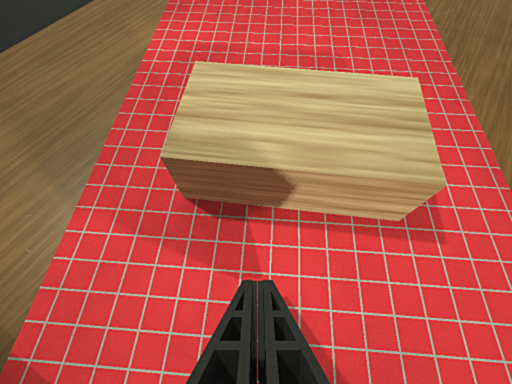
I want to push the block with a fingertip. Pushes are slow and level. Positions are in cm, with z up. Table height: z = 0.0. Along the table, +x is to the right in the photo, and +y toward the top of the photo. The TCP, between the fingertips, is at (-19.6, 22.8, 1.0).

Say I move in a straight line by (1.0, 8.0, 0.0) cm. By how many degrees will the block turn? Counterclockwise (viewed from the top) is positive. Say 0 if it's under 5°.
-16

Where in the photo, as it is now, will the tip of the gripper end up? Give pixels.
(275, 136)

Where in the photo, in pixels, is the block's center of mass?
(295, 140)

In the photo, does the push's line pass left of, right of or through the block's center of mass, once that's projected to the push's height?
Left of it

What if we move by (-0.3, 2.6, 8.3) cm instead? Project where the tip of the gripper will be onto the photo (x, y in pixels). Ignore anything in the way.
(237, 55)
